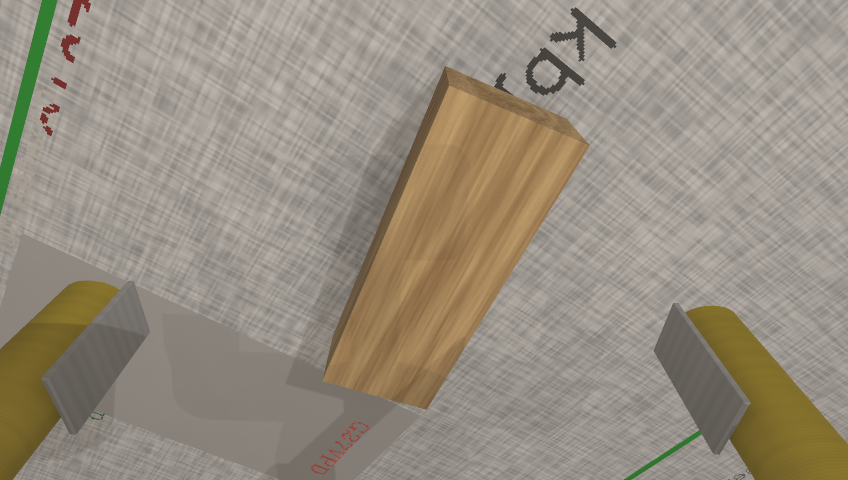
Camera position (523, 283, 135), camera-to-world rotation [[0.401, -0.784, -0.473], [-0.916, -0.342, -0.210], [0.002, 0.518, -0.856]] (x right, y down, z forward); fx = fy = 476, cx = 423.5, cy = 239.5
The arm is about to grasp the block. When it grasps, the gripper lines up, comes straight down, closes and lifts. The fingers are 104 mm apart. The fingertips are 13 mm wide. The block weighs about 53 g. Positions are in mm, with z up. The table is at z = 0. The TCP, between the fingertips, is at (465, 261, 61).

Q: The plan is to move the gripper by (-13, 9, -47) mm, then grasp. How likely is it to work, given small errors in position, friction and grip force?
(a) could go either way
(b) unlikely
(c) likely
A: c

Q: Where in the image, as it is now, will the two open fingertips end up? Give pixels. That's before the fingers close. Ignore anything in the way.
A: (187, 226) and (541, 241)

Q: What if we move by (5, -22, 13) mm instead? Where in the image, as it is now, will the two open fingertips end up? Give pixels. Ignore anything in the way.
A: (237, 369) and (806, 389)
